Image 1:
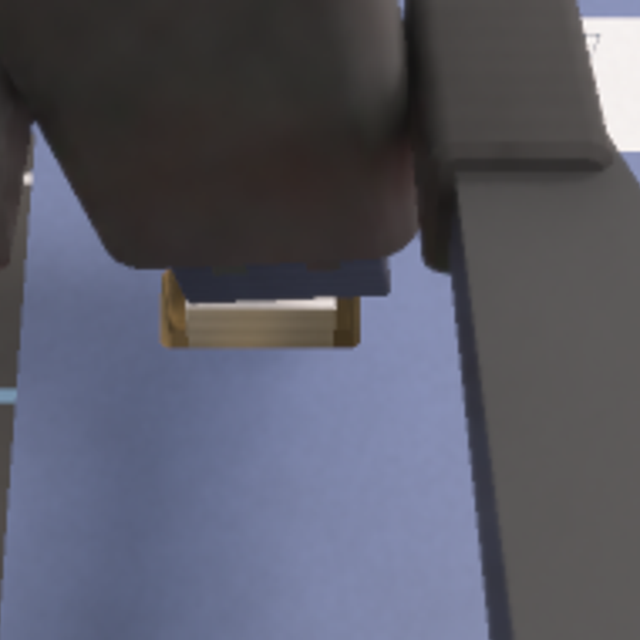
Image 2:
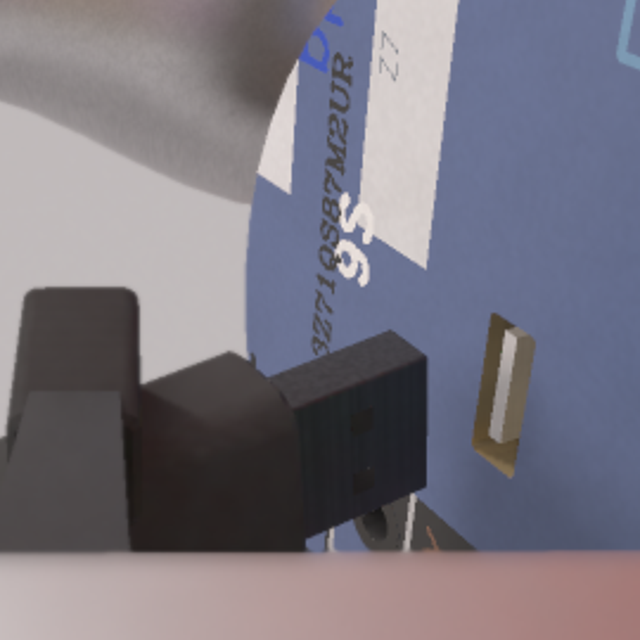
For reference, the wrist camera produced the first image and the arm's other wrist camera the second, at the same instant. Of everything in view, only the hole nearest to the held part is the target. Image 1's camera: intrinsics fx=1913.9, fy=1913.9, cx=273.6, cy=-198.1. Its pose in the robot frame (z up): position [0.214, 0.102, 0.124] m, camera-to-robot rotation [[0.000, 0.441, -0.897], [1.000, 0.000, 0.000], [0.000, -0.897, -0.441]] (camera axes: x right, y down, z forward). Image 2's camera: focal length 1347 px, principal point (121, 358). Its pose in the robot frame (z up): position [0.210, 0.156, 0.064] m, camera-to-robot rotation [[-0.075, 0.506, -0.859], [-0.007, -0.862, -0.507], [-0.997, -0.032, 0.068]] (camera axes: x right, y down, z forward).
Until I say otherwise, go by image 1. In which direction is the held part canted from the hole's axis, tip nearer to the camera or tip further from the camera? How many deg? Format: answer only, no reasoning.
0°

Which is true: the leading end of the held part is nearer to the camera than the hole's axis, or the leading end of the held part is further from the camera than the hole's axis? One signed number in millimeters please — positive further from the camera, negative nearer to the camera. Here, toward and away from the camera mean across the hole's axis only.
-0.5

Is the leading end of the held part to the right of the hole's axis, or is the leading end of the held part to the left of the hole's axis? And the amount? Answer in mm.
1.7 mm right

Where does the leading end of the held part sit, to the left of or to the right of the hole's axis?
right

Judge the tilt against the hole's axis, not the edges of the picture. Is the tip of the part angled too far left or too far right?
Too far right
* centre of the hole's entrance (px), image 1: (260, 308)
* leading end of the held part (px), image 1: (288, 264)
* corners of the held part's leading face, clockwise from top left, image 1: (188, 232), (388, 223), (391, 297), (186, 305)
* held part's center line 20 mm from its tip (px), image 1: (240, 122)
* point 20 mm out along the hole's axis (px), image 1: (257, 185)
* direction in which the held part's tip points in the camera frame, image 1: [0.13, 0.55, 0.82]
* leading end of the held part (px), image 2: (410, 408)
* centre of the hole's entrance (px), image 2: (502, 396)
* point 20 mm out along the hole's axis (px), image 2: (279, 462)
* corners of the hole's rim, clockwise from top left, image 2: (491, 309), (536, 339), (512, 480), (470, 447)
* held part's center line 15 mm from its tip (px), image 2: (233, 482)
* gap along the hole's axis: 9.1 mm
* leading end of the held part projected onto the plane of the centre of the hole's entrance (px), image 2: (509, 379)
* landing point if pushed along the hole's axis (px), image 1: (287, 315)

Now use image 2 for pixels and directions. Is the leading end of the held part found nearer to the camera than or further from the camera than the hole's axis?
nearer

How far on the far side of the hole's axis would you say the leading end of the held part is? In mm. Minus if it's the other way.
-1.4
